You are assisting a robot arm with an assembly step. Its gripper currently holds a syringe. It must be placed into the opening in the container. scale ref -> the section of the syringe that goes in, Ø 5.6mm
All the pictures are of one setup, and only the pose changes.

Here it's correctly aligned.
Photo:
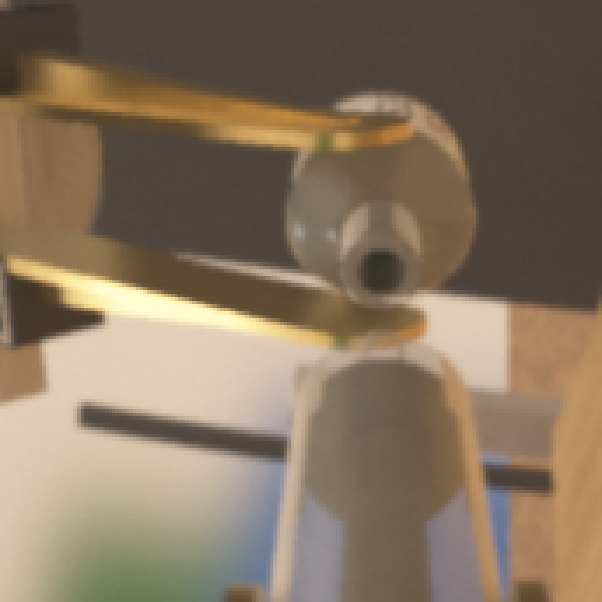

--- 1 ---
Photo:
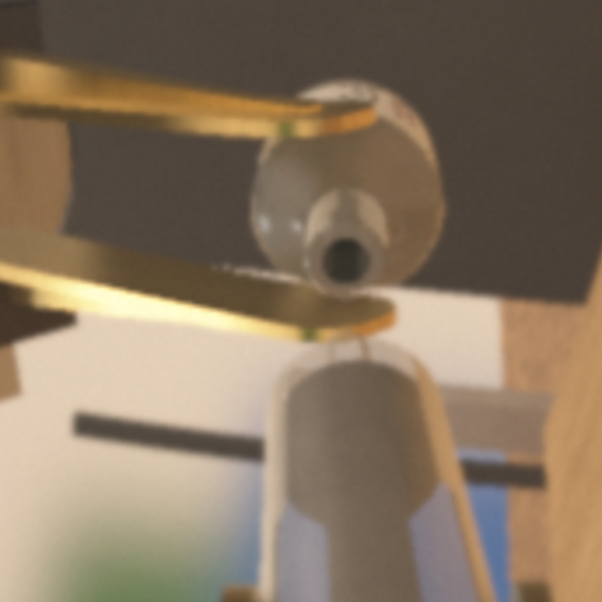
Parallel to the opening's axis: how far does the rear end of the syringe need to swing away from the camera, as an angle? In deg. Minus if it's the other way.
0
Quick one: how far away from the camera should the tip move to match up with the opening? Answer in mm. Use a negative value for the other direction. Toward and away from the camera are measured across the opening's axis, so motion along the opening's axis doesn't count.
-3
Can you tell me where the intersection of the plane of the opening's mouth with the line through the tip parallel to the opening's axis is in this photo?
(348, 281)

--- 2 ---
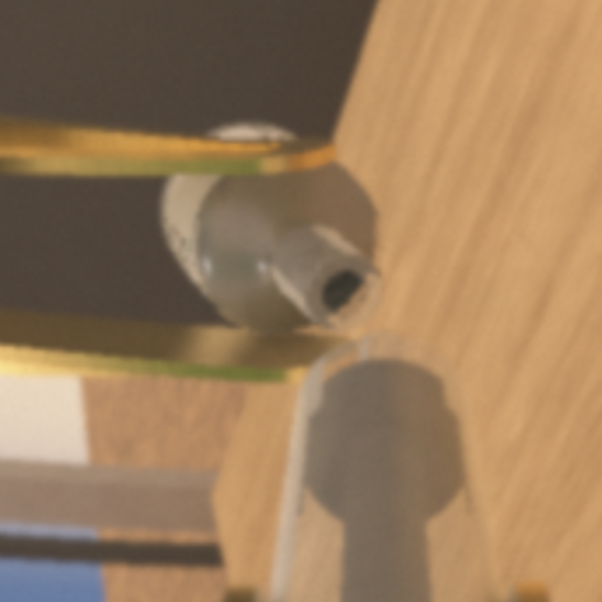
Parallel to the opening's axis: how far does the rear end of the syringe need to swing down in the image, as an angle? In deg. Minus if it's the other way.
-3
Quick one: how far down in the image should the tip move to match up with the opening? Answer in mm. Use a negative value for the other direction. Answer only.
0
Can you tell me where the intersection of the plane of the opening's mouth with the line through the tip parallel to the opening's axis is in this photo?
(324, 296)

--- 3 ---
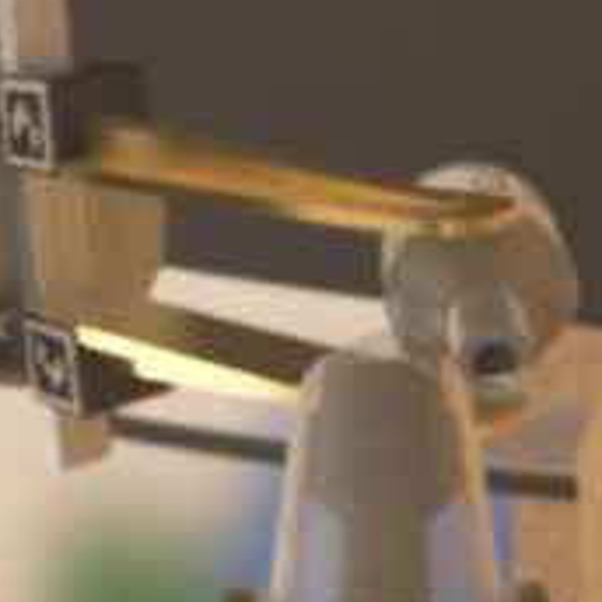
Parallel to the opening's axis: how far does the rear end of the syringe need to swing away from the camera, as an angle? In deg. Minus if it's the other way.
0
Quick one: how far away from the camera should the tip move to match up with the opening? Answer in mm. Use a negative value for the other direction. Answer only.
11
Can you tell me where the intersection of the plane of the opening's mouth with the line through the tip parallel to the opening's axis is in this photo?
(381, 291)

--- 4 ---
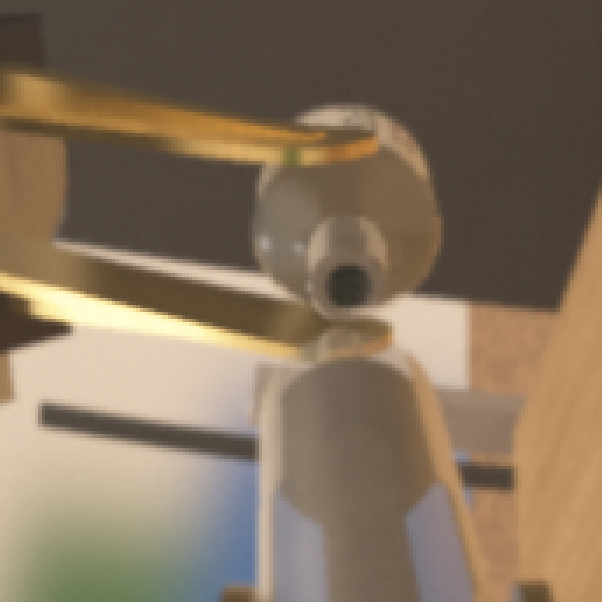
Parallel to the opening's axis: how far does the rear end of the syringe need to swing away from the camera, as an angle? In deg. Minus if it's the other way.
0
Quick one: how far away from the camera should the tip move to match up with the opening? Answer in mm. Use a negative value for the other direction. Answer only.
3
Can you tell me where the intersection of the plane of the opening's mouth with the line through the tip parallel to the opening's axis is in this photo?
(339, 265)

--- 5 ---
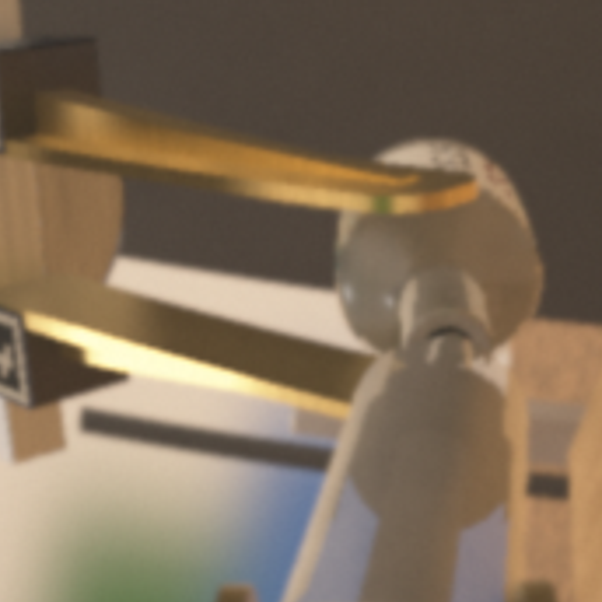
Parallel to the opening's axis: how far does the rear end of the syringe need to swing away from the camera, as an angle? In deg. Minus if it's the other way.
1
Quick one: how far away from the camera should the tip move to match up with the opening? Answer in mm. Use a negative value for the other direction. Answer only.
3
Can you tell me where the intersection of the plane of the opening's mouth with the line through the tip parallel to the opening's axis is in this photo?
(447, 326)

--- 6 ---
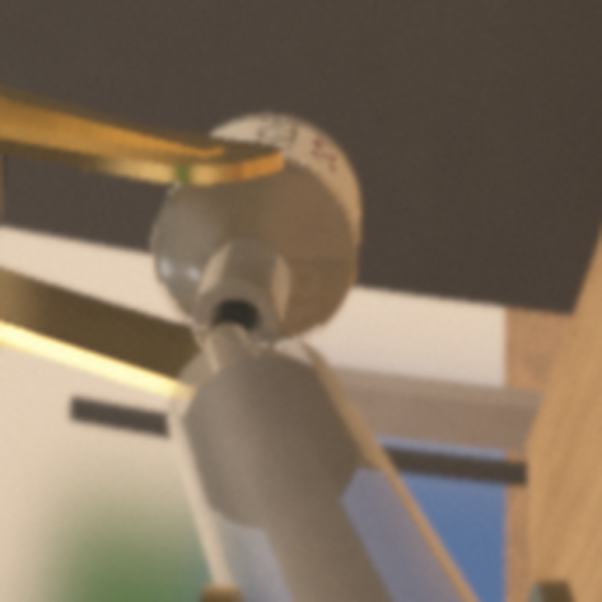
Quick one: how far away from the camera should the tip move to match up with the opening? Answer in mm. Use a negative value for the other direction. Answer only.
1
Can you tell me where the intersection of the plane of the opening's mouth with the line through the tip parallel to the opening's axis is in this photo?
(234, 313)

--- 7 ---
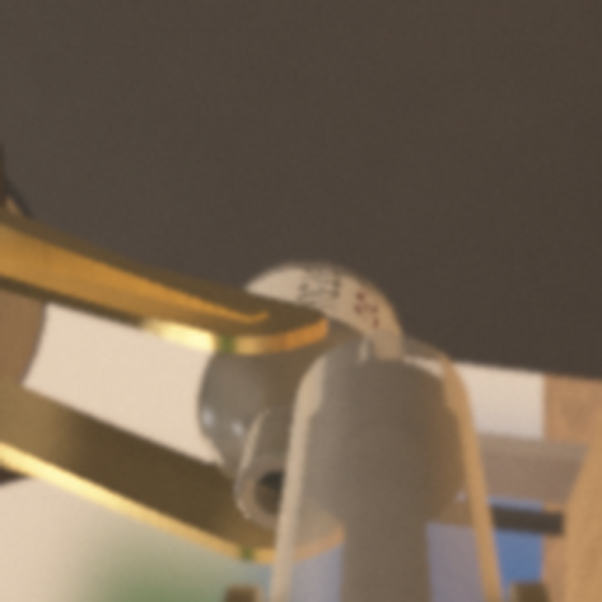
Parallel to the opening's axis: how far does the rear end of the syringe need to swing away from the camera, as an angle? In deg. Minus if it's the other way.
-1
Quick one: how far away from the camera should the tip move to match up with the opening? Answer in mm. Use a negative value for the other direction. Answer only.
21
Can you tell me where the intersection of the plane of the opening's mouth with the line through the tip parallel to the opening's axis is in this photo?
(383, 334)
